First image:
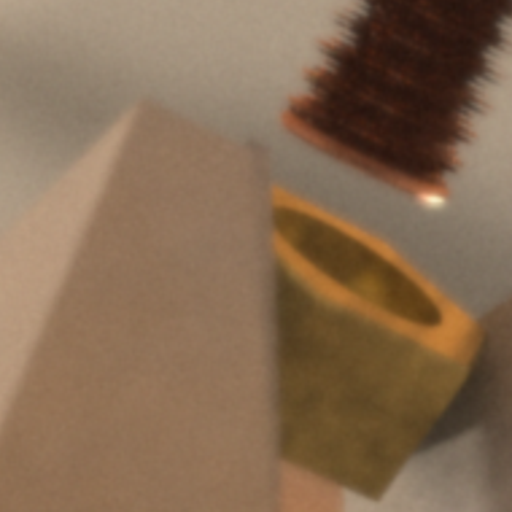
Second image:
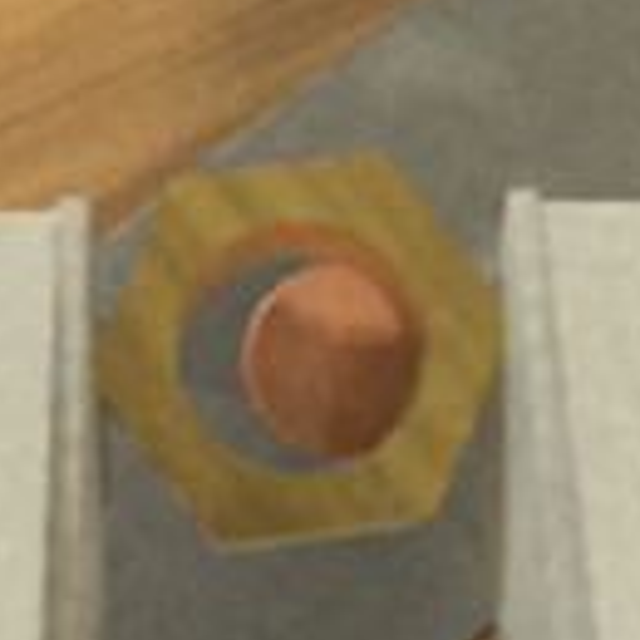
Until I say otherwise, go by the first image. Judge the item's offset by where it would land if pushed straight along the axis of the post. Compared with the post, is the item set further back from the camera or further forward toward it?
Further back

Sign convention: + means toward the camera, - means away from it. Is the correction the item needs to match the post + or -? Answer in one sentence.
The correction is +.

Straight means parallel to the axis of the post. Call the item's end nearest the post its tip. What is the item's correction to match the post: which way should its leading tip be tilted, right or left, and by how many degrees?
Left, 7 degrees

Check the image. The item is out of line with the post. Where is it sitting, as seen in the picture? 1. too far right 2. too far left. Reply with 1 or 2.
1

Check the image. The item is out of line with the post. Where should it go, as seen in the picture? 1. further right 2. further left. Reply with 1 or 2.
2

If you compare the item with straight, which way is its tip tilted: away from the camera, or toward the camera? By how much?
Toward the camera, 4 degrees

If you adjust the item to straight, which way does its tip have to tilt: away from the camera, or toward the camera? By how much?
Away from the camera, 4 degrees

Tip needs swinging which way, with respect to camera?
Away from the camera.
